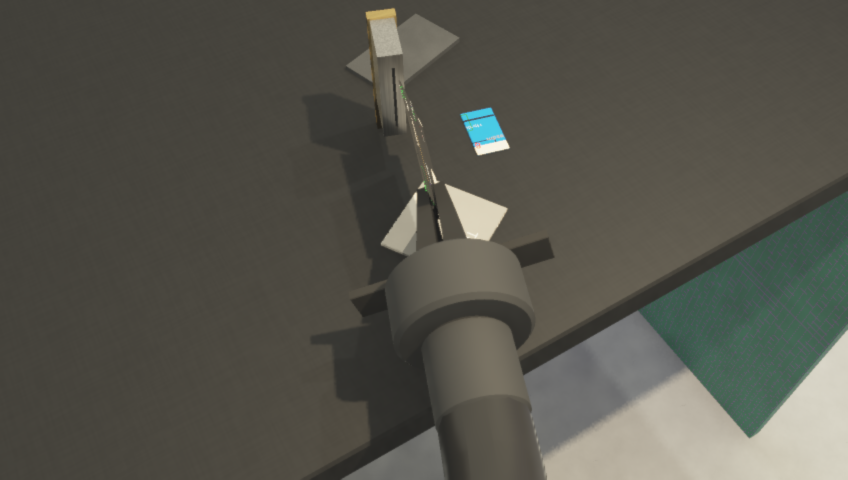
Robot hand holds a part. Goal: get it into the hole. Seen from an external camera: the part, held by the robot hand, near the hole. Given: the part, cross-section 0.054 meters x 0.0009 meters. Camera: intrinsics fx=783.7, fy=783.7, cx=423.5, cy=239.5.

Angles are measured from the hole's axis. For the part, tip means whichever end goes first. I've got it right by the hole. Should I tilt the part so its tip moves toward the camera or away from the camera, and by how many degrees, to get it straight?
Tip away from the camera, 6°
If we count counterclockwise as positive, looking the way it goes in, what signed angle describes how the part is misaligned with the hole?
16°
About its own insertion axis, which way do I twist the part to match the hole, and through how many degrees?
Clockwise, through 16 degrees.
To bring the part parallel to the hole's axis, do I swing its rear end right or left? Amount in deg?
1 degree left
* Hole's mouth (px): x=395, y=99
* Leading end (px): x=410, y=104
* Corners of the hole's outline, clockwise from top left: x=391, y=68, x=394, y=68, x=398, y=126, x=395, y=127
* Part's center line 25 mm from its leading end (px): x=418, y=133
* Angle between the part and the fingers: 10 degrees
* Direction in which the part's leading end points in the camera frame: [-0.20, -0.85, 0.48]
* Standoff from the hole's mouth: 7.0 mm
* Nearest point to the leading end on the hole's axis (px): x=396, y=106
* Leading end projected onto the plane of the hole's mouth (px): x=409, y=97
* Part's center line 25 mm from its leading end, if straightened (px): x=417, y=131
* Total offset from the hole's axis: 9.6 mm
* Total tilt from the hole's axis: 7 degrees
